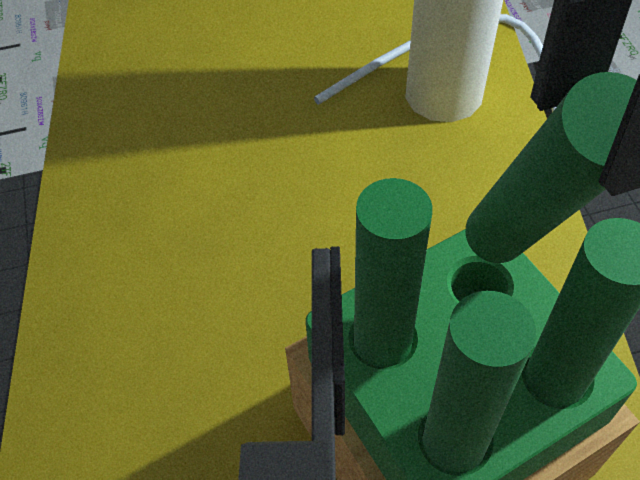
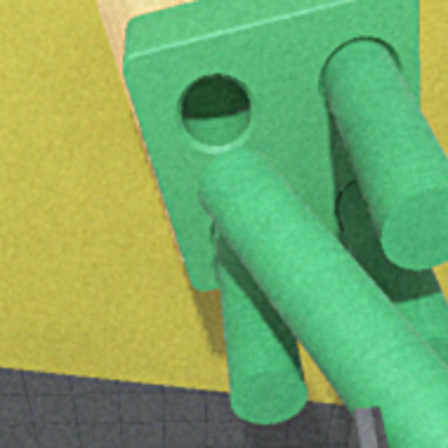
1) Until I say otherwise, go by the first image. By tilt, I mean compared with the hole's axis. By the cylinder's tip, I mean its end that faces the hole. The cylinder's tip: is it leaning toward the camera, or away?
away

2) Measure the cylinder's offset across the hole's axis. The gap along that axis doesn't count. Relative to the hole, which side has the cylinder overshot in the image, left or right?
Right

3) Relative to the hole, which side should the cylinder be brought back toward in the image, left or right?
Left

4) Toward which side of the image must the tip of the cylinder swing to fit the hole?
Right

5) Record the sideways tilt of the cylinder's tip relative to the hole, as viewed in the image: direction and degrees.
Left, 9.5°

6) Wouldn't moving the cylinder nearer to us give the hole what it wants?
No

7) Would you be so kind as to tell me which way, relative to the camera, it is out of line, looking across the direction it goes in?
Toward the camera
